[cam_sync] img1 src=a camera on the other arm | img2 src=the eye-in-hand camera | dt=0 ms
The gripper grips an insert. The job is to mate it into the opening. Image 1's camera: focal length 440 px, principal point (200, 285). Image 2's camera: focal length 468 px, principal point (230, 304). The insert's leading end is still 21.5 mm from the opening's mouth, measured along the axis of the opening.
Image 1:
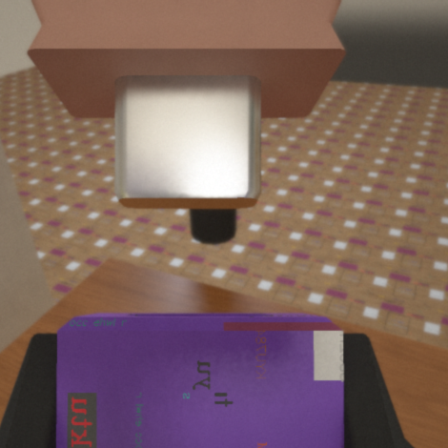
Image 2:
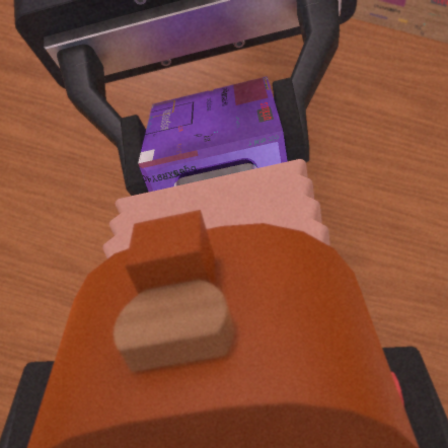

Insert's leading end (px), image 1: (188, 203)
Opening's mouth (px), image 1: (199, 314)
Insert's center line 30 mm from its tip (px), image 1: (188, 47)
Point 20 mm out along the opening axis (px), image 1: (199, 220)
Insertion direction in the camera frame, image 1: [0.00, 1.00, -0.02]
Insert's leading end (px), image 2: (217, 184)
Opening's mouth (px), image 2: (217, 182)
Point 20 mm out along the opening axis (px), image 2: (218, 211)
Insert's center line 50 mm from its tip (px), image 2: (220, 287)
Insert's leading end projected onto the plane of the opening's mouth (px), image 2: (216, 154)
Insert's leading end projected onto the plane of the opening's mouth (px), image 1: (188, 317)

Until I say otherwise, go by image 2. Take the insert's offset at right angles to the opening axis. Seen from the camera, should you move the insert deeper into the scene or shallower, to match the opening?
Deeper

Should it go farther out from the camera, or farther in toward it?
Farther out from the camera, 10.6 mm.

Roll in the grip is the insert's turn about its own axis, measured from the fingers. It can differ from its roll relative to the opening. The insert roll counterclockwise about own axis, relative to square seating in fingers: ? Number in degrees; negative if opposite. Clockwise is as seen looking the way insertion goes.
11

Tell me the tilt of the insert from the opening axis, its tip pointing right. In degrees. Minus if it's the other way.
0
